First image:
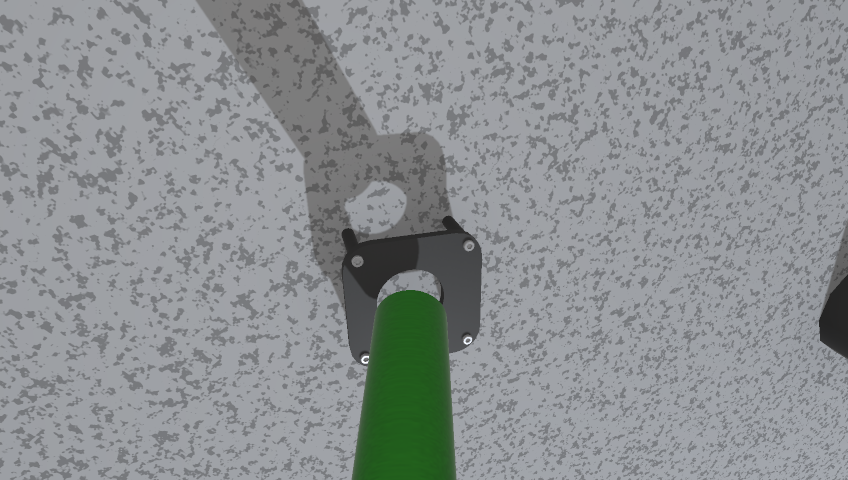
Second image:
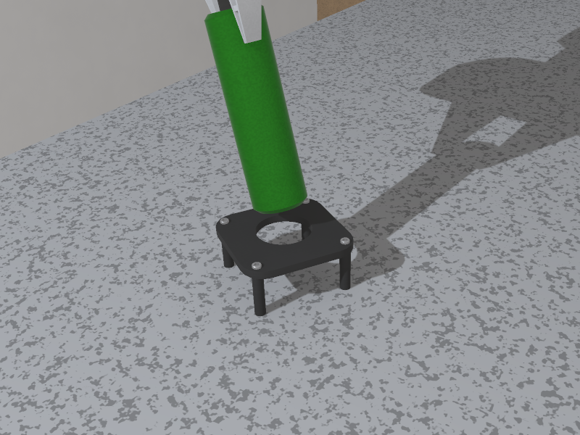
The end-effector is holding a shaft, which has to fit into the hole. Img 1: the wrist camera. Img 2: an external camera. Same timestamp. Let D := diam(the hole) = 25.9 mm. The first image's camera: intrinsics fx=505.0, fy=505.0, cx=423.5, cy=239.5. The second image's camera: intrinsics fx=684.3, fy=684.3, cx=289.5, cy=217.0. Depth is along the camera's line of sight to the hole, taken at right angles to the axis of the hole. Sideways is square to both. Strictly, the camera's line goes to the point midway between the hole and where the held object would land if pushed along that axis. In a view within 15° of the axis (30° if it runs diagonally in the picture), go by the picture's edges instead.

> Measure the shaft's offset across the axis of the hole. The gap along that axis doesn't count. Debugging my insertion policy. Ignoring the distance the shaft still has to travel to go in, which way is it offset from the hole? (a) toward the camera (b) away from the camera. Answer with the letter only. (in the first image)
a
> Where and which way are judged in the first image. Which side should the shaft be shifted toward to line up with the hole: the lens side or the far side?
the far side
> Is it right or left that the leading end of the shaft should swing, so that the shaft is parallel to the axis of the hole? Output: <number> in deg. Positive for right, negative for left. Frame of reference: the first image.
-16.5
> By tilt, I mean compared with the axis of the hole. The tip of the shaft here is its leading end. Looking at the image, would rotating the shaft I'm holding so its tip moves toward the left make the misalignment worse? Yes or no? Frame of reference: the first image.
No
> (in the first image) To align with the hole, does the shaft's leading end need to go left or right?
Right
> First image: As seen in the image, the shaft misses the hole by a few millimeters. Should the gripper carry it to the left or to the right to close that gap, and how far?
To the right, 2.4 mm
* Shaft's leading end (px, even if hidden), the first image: (410, 316)
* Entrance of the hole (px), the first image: (411, 300)
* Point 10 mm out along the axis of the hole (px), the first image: (417, 314)
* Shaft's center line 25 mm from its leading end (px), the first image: (408, 366)
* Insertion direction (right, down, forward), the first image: [-0.27, -0.39, 0.88]
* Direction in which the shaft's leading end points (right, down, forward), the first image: [0.00, -0.49, 0.87]
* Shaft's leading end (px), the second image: (281, 205)
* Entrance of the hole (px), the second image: (283, 229)
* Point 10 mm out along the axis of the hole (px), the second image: (282, 210)
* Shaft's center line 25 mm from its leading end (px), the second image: (268, 151)
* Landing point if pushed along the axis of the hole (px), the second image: (282, 226)
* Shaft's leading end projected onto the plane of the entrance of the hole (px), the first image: (403, 300)
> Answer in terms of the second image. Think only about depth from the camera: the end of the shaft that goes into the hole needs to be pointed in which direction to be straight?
Away from the camera
